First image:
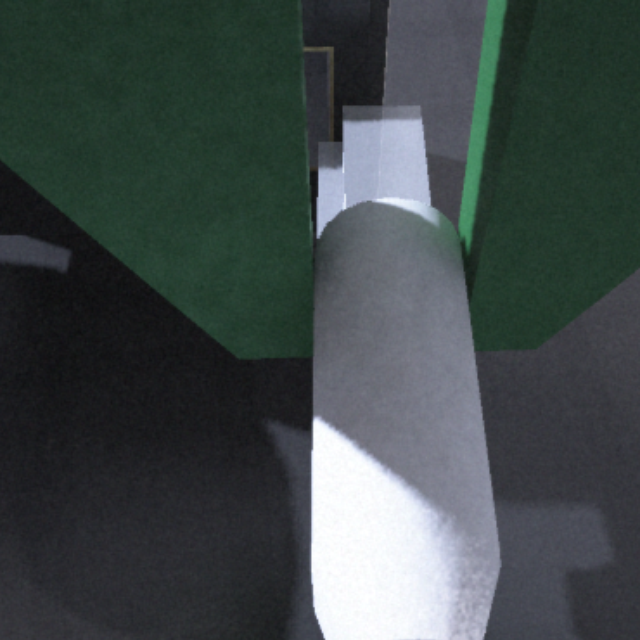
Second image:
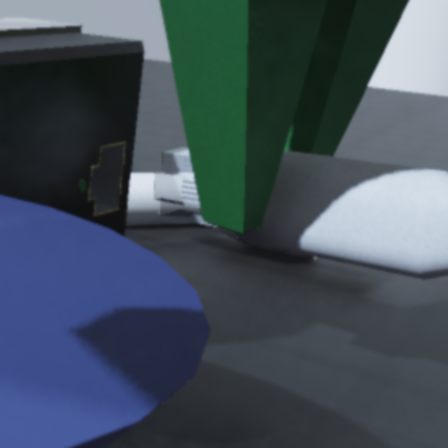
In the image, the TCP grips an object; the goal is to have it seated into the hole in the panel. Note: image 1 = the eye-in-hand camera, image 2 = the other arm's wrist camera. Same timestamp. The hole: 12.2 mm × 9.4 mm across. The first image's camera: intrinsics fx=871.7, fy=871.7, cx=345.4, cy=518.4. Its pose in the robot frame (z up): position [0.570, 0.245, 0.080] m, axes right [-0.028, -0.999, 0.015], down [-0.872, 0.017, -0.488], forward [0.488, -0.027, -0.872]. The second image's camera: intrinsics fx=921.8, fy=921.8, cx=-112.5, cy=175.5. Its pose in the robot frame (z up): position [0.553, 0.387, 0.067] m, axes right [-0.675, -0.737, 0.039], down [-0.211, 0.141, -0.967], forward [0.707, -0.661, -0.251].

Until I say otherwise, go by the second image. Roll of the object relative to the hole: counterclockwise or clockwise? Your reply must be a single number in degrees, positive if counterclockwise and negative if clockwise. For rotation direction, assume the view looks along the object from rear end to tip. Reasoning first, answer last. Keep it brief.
Across its tip, its midline runs from (168, 211) to (171, 149)
Matched to the hole, that would run from (168, 212) to (171, 149)
So it's rolled about 1° counterclockwise
So: +1
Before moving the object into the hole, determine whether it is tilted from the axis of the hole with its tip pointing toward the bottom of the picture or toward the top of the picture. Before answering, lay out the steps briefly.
Tip at (170, 180)
30 mm back along its center line: (339, 209)
If it were straight, that would be at (339, 221)
The difference has a component of 11.8 px toward the top of the picture
At about 6.37 px/mm, that's 11.8 / 6.37 = 1.9 mm
Its rear end leans asin(1.9 / 30) = 4° that way, so its tip points toward the bottom of the picture
So: down
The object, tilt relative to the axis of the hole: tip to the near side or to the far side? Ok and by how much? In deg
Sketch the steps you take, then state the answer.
If it were straight, the object would be seen about 61° from end-on
It's seen about 60° from end-on
Its rear end leans 61 - 60 = 1° to the near side, so its tip points to the far side
So: 1° to the far side
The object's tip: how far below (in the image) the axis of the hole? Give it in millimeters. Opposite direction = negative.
-2.2
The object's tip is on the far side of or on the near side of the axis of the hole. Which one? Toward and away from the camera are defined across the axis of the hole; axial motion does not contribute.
far side
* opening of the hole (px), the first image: (291, 112)
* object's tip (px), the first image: (379, 164)
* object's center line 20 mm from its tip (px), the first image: (388, 322)
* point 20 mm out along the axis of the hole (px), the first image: (291, 267)
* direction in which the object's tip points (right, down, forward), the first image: [-0.01, -0.84, 0.55]
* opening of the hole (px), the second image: (109, 178)
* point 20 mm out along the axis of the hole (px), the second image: (211, 204)
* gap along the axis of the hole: 7.5 mm
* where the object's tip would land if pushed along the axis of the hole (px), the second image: (134, 172)
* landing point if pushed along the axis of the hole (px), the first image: (376, 111)
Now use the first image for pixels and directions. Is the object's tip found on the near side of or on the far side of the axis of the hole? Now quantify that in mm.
0.2 mm to the far side
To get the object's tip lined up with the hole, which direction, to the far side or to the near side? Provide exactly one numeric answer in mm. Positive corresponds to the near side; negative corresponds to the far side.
+0.2
